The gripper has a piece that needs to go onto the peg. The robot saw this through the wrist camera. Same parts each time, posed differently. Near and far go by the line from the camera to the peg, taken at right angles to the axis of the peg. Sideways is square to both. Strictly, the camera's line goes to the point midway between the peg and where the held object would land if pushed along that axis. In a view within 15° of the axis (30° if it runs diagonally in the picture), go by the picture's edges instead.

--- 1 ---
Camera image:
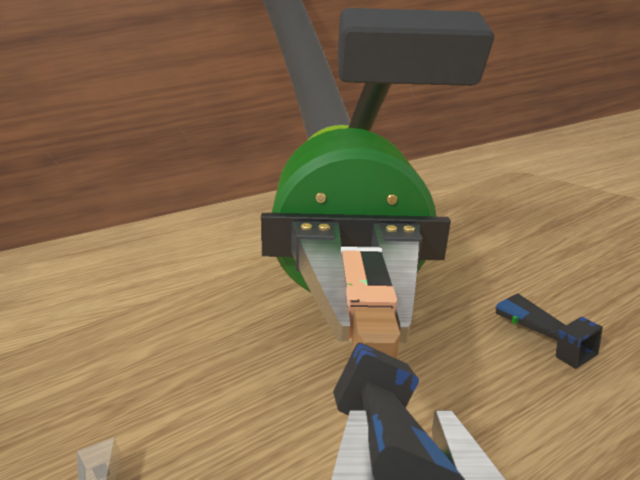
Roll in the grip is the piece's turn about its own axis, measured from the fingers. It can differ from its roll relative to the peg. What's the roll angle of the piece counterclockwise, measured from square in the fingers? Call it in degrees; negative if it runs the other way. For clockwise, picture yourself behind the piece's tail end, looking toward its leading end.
-26
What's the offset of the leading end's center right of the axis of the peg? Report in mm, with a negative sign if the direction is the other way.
-3.5
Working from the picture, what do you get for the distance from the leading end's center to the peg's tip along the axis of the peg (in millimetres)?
10.3 mm

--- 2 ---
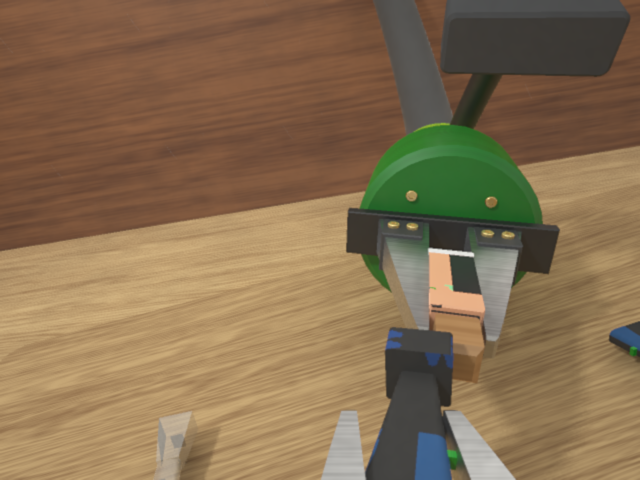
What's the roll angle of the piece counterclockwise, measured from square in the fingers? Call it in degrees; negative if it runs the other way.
6
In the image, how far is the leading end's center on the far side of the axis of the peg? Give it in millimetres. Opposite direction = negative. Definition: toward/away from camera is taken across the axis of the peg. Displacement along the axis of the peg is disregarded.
-4.6
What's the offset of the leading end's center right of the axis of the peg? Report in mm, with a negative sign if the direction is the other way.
-9.9
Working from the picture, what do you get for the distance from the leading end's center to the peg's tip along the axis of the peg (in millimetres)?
0.9 mm

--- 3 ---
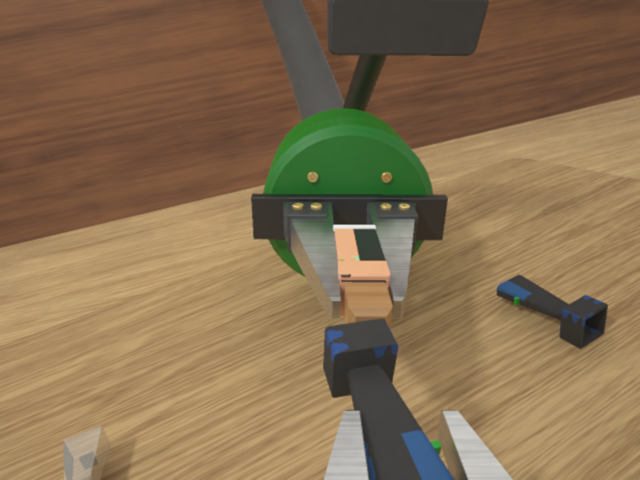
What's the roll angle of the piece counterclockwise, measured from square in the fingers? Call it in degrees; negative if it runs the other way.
-1
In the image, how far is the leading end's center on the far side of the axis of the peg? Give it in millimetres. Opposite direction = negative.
-1.1
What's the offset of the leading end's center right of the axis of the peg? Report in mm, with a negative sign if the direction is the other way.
-5.4
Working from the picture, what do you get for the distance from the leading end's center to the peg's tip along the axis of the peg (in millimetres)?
6.9 mm

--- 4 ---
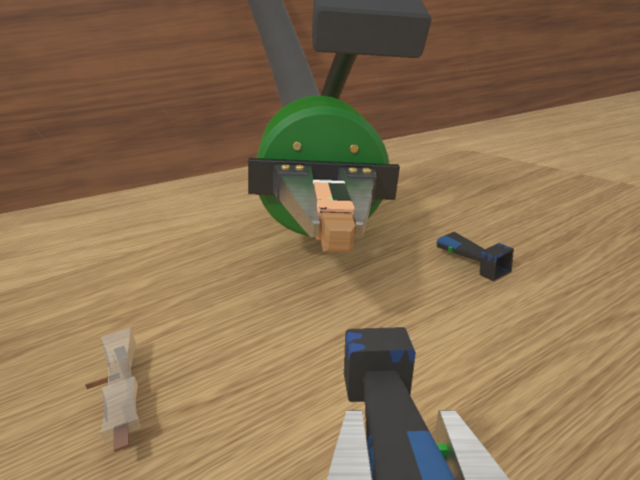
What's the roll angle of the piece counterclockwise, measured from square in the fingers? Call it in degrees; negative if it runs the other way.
0
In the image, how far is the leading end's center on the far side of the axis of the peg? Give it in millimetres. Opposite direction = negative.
2.6
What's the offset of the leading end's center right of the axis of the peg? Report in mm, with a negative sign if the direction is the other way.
1.4
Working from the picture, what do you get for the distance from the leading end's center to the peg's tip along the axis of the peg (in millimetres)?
69.9 mm

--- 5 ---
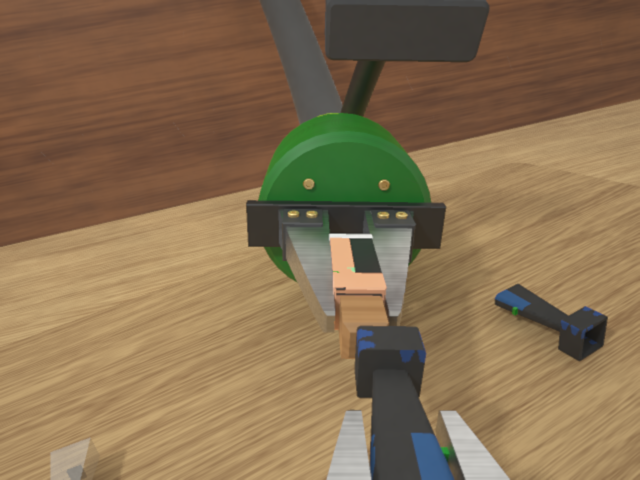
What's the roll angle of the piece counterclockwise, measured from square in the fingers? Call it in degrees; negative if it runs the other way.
0
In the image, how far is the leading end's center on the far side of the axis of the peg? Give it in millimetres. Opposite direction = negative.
1.6
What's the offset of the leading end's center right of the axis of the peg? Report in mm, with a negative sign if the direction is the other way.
5.5
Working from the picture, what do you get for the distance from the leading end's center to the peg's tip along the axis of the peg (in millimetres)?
1.3 mm

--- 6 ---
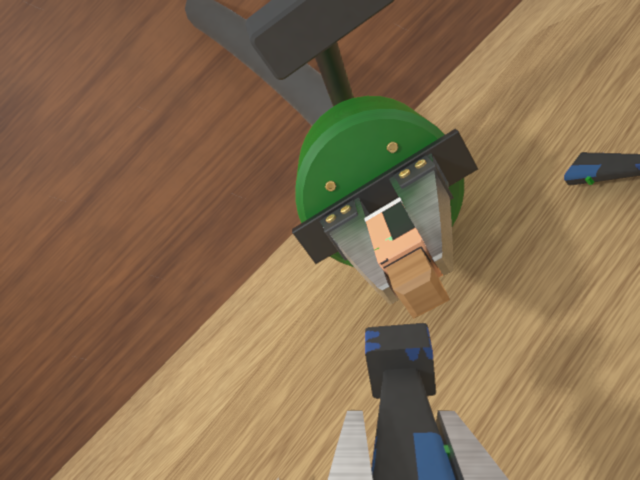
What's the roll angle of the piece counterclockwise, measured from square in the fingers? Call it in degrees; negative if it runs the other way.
11
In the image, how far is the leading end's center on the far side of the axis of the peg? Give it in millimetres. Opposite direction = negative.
4.1
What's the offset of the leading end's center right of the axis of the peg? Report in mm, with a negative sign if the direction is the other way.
-11.5
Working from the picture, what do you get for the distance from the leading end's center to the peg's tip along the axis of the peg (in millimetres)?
13.4 mm

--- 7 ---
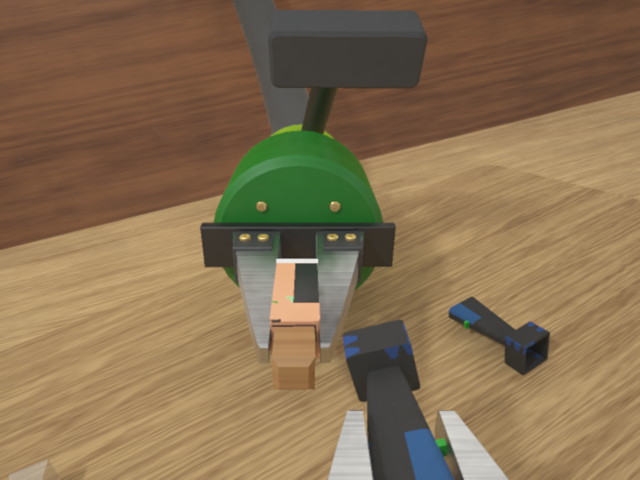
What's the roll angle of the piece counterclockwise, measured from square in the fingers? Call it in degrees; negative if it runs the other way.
16
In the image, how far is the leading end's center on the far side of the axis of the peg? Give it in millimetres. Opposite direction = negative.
-11.1
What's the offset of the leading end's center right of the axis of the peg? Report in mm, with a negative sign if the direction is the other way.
25.1
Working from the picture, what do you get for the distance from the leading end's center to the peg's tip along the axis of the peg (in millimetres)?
2.3 mm

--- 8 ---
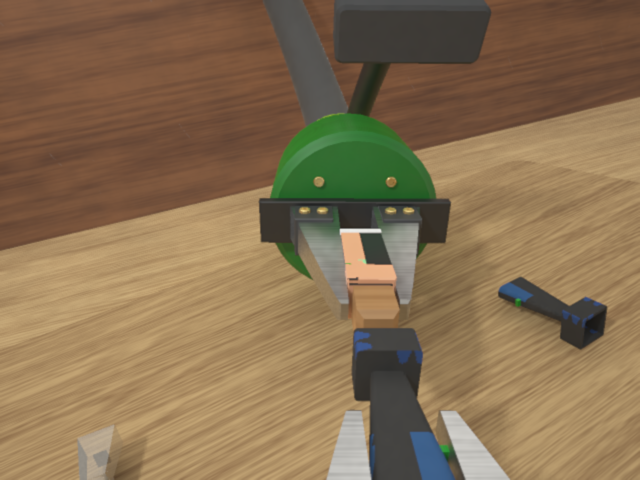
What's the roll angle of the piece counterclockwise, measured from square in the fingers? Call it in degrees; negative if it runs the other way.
0
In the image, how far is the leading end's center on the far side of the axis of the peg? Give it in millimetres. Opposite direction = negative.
0.0
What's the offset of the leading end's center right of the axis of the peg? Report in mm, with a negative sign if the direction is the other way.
0.0
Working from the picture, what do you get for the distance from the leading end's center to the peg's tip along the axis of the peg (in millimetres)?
9.8 mm
